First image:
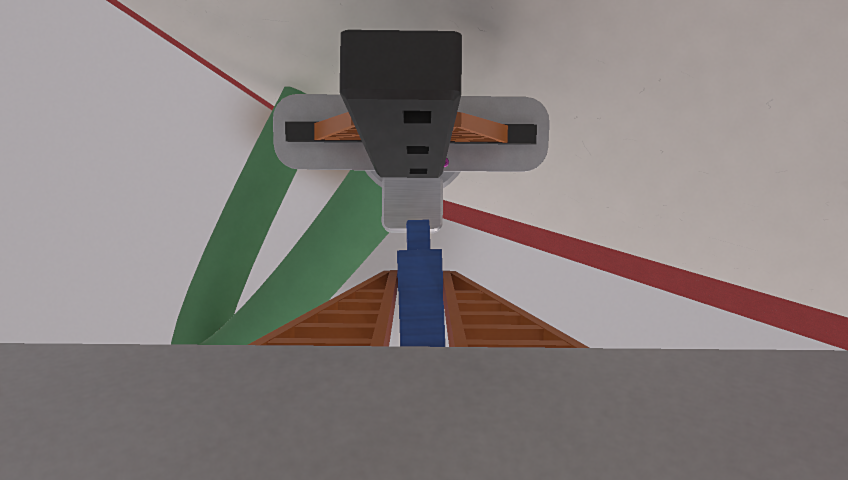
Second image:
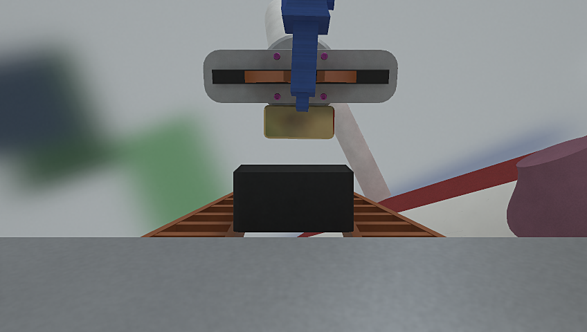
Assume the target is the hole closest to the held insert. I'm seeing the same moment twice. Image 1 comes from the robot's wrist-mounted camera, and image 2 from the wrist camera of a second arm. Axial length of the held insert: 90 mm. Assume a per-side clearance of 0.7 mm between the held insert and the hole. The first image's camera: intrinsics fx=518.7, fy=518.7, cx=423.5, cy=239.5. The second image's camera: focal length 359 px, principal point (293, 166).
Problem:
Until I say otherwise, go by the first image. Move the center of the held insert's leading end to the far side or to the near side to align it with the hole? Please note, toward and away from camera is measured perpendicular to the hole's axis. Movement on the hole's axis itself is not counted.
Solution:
near side

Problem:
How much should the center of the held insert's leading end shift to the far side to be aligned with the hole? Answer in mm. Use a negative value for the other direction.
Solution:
-5

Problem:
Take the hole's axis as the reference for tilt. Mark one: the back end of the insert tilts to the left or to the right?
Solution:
right

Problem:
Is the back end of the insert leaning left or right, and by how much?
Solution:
Right, 3°

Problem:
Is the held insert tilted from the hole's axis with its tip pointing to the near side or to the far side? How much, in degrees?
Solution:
2° to the near side

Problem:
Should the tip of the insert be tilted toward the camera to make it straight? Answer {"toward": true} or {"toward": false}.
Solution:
{"toward": false}
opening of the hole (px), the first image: (417, 117)
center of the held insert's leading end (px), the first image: (417, 220)
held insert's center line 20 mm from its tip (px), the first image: (420, 294)
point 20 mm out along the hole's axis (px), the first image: (416, 192)
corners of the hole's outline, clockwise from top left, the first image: (402, 110), (431, 110), (430, 123), (403, 123)
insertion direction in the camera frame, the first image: [0.01, -1.00, 0.05]
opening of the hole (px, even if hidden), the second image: (301, 166)
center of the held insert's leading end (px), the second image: (302, 110)
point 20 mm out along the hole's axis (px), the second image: (301, 126)
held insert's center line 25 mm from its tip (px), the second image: (304, 58)
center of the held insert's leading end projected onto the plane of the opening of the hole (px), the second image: (302, 166)
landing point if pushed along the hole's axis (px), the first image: (418, 122)
